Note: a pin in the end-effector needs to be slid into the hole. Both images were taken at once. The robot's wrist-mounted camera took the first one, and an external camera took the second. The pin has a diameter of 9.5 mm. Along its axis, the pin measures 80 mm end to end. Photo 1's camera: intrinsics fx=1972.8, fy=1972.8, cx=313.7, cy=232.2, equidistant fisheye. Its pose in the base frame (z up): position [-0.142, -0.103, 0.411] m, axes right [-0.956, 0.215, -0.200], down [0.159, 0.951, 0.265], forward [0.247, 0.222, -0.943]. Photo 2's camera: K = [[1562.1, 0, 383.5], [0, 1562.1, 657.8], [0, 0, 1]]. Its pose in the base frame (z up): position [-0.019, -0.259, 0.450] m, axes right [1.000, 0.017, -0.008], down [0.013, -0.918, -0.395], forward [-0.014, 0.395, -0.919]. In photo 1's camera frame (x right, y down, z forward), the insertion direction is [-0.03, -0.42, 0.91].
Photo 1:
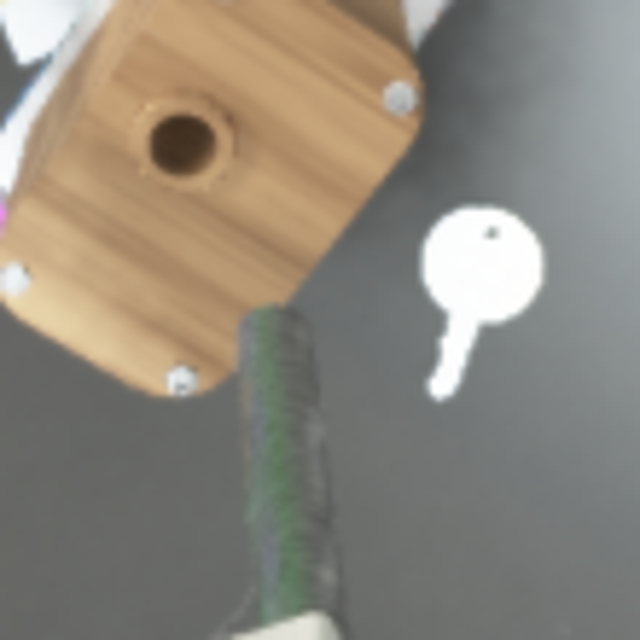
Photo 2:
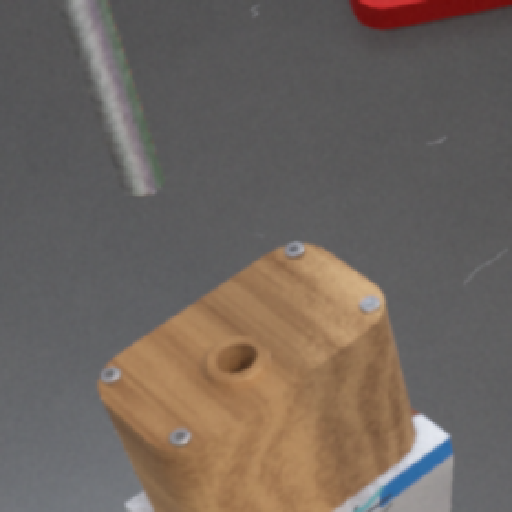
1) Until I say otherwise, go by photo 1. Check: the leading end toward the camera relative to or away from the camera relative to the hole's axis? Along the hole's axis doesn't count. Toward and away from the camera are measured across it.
Away
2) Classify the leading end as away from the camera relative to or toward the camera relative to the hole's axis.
Away
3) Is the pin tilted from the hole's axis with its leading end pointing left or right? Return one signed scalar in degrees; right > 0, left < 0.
-3
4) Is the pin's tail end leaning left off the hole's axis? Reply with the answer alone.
No
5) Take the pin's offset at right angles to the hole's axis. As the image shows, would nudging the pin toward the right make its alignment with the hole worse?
Yes
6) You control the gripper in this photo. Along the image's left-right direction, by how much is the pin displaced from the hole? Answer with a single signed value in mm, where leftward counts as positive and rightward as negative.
-12.7 mm
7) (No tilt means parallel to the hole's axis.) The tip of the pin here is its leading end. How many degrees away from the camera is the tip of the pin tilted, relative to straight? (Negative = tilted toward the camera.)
-8°
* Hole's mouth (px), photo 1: (182, 145)
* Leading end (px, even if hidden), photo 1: (272, 330)
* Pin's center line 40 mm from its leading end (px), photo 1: (295, 551)
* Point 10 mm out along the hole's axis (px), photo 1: (180, 174)
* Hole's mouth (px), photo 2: (236, 358)
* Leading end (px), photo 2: (144, 187)
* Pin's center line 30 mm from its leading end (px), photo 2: (99, 51)
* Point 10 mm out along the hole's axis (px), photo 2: (224, 325)
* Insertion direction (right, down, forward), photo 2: [0.19, 0.57, 0.80]
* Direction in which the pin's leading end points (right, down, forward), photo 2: [0.19, 0.69, 0.70]
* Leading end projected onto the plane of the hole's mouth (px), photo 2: (198, 331)
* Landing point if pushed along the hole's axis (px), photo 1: (270, 195)
